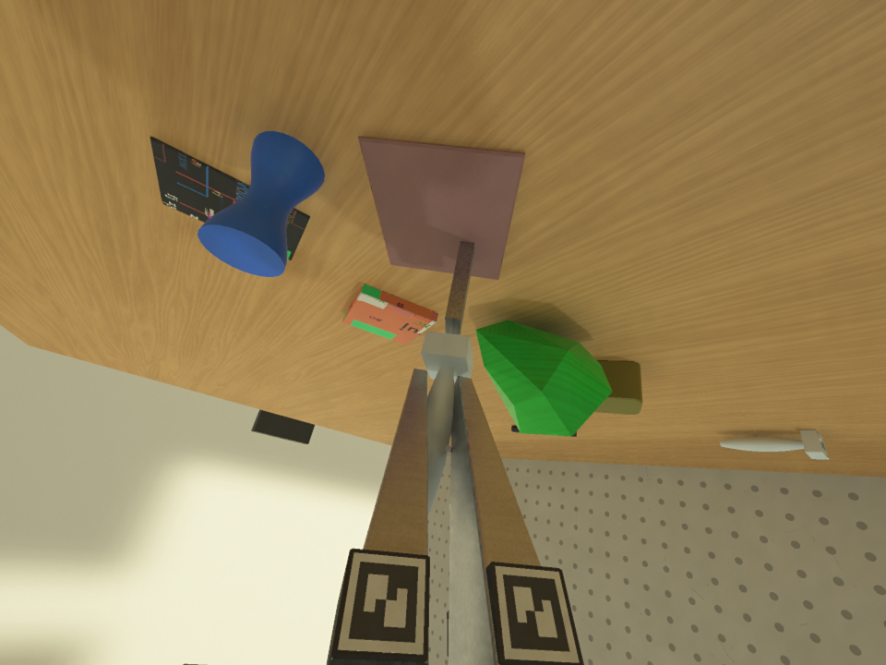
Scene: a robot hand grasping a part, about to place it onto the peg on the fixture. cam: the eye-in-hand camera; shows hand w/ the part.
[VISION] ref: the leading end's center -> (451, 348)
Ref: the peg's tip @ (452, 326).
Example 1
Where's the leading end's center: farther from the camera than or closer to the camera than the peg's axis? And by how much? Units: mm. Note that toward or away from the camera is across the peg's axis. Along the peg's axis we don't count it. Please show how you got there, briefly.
Leading end at (451, 348), peg at (452, 326)
Gap along the axis ≈ 5.7 mm
Pushed straight on, it lands at (453, 336)
Its miss has a component of 9.3 px farther from the camera
Scale that way ≈ 1.02 px/mm
Offset = 9.3 / 1.02 = 9.1 mm
Answer: Farther, 9.1 mm
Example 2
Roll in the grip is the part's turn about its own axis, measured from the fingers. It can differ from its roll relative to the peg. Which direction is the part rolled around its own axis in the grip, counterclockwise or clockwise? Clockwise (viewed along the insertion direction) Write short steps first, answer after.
Across its leading end, its midline runs from (430, 346) to (471, 350)
Square in the fingers, that would run from (430, 342) to (471, 354)
So it's rolled about 21° counterclockwise
Answer: Counterclockwise
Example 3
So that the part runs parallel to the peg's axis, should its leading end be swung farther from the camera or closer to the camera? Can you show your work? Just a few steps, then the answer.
If it were straight, the part would be seen about 68° from end-on
It's seen about 64° from end-on
Its back end leans 68 - 64 = 4° closer to the camera, so its leading end points farther from the camera
Answer: Closer
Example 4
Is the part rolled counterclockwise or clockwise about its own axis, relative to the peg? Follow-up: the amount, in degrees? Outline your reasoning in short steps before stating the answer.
Across its leading end, its midline runs from (430, 346) to (471, 350)
Matched to the peg, that would run from (430, 344) to (471, 351)
So it's rolled about 7° counterclockwise
Answer: Counterclockwise, 7 degrees
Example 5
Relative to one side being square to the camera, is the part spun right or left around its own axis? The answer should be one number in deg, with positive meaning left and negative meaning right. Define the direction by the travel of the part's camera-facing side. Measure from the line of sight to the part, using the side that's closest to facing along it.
11
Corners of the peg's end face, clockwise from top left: (444, 317), (460, 319), (460, 335), (445, 333)
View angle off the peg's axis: 64 degrees
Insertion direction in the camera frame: [0.18, -0.89, 0.43]
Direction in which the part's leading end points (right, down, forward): [0.19, -0.85, 0.49]
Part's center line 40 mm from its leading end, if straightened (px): (432, 447)
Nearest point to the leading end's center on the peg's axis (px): (450, 339)
